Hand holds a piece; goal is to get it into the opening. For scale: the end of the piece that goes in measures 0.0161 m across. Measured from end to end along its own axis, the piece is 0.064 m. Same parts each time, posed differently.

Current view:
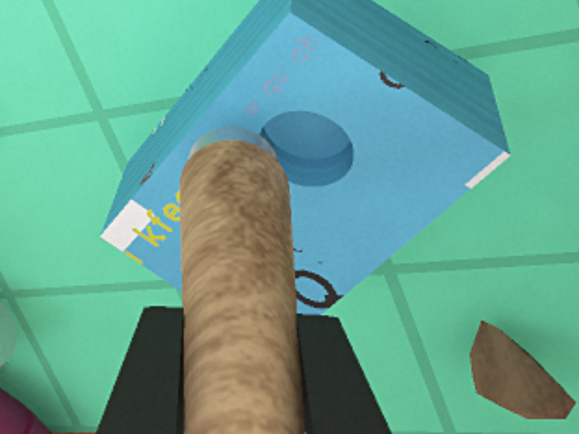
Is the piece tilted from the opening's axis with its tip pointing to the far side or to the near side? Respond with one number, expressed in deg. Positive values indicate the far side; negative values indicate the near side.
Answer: 10
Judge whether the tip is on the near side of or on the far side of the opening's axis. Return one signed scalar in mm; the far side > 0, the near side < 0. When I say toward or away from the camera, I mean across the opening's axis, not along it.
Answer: 3.9
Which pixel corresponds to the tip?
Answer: [232, 165]
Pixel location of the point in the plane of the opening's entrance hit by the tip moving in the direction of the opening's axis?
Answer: [235, 151]

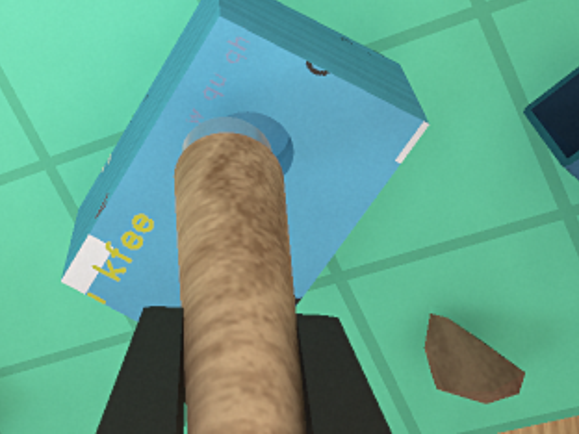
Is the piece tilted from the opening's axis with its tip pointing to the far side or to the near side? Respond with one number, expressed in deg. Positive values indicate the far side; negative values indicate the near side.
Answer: 0
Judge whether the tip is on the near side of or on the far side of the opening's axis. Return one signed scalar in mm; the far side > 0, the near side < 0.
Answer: -3.6
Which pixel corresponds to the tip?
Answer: [226, 154]
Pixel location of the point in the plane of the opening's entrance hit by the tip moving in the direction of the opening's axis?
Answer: [225, 133]

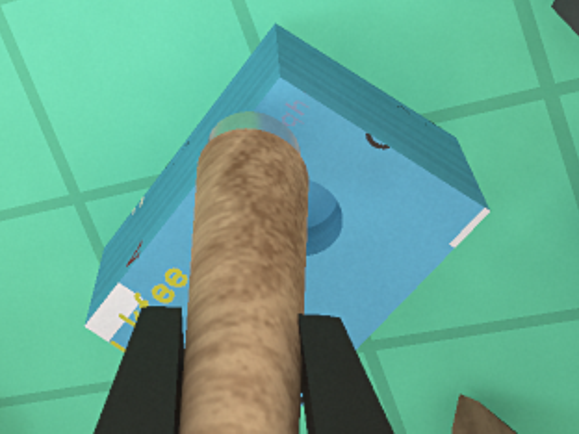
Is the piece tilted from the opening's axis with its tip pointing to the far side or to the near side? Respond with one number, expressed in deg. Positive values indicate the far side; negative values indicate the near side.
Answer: -2
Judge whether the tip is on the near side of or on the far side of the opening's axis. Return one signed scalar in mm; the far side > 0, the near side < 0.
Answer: -14.0
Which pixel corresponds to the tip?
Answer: [253, 149]
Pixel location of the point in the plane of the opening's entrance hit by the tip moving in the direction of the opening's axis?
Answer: [253, 147]

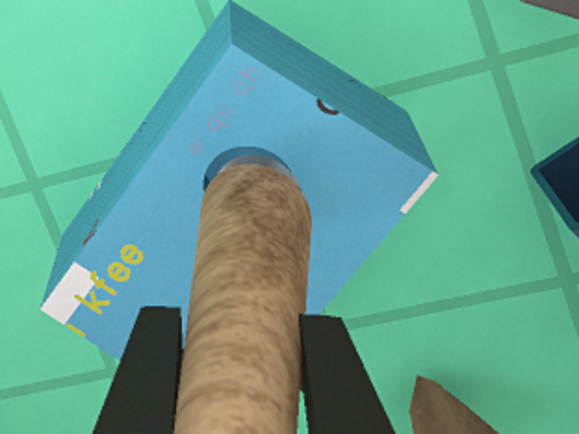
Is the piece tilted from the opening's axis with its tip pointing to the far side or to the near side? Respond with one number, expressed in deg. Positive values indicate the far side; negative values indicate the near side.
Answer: 9
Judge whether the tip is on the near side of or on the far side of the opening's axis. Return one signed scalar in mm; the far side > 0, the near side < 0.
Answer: 1.0
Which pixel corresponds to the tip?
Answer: [257, 197]
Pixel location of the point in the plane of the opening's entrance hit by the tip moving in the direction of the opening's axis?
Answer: [256, 192]

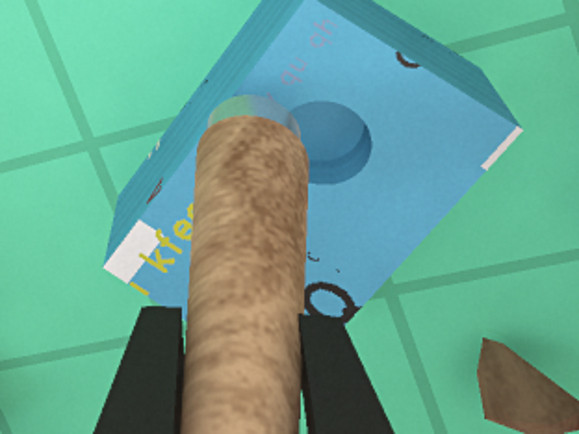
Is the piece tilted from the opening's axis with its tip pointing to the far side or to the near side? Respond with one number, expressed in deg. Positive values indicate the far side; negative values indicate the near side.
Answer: -9
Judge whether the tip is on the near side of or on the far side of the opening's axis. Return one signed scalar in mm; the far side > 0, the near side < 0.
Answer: -4.3
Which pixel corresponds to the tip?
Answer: [253, 130]
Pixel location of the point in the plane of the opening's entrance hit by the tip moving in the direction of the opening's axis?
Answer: [252, 126]
